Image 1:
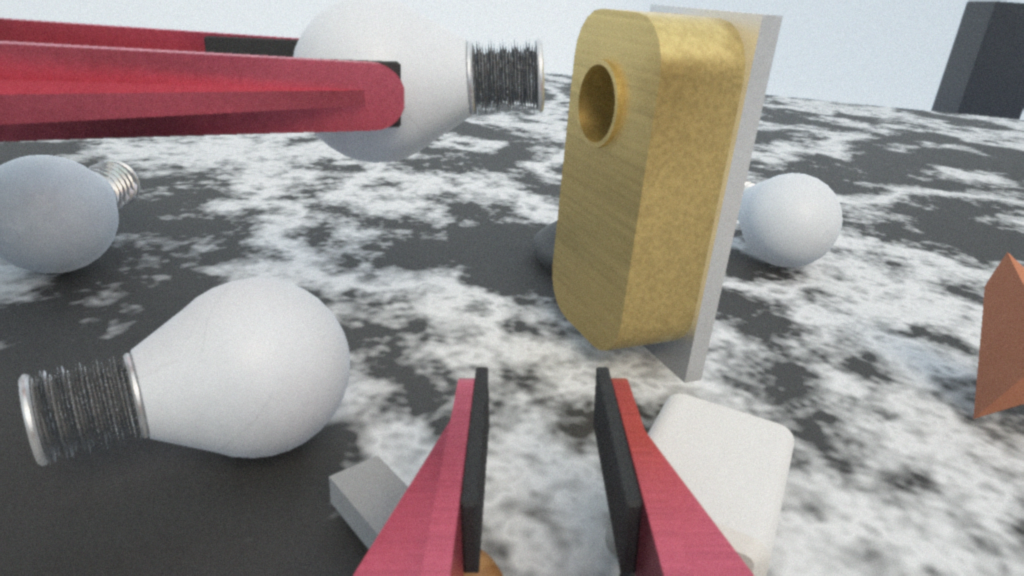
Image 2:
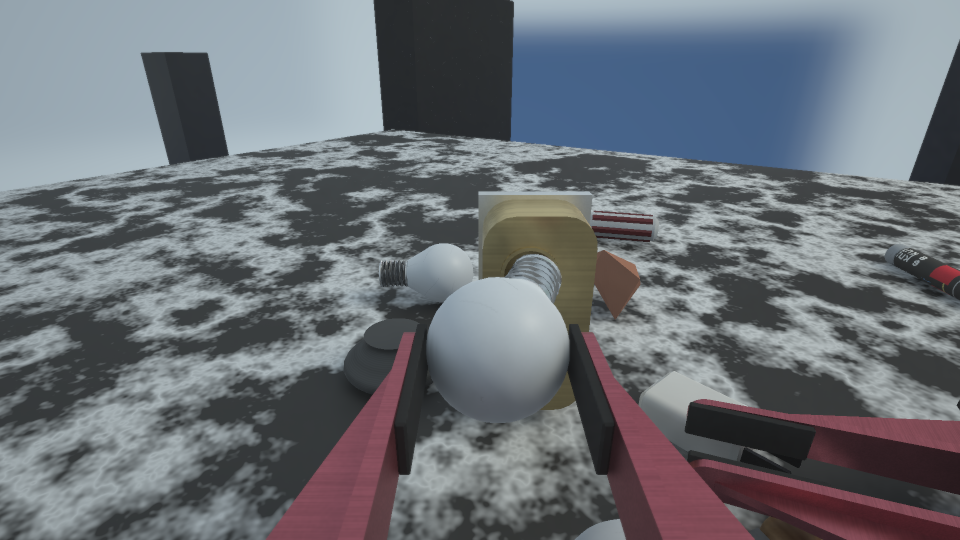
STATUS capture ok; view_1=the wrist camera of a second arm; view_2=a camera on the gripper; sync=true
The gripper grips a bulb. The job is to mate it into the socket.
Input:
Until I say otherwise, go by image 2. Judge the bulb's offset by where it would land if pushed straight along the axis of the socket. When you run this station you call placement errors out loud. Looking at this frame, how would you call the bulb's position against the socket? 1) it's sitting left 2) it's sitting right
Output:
2
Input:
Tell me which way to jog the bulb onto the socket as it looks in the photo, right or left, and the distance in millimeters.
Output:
Left, 2.2 millimeters
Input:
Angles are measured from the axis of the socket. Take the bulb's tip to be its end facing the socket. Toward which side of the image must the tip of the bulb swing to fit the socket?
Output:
Left
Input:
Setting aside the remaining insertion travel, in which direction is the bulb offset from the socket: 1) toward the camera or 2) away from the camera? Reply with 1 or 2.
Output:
1
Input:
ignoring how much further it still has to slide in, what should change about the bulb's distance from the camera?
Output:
make it farther
